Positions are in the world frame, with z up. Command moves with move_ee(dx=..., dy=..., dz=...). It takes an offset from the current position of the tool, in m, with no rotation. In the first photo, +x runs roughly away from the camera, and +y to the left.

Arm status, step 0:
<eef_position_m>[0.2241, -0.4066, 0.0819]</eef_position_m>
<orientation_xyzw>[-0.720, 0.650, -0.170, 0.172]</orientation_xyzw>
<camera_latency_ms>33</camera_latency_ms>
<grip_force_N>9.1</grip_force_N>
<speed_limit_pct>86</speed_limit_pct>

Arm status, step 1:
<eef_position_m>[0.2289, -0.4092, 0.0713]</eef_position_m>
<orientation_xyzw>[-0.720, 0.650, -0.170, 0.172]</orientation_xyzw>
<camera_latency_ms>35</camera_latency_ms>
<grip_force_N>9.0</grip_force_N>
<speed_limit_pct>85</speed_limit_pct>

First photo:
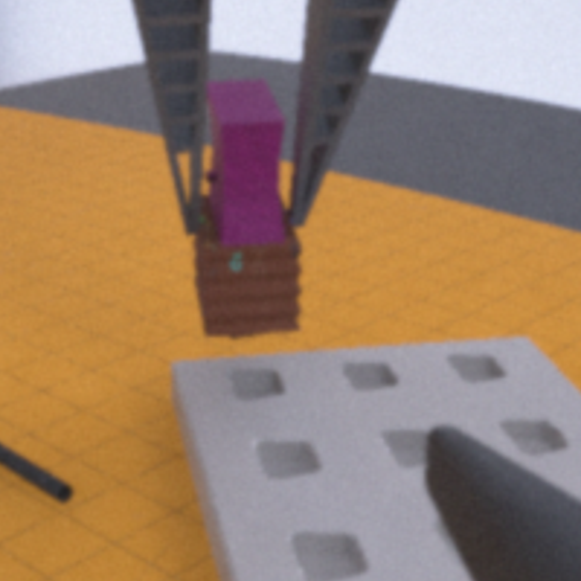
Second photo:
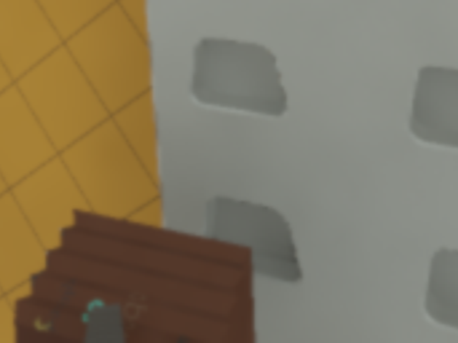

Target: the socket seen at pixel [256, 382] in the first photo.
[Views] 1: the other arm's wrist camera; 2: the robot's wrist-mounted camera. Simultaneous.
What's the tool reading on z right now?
0.0713
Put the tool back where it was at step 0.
move_ee(dx=-0.0048, dy=0.0026, dz=0.0106)
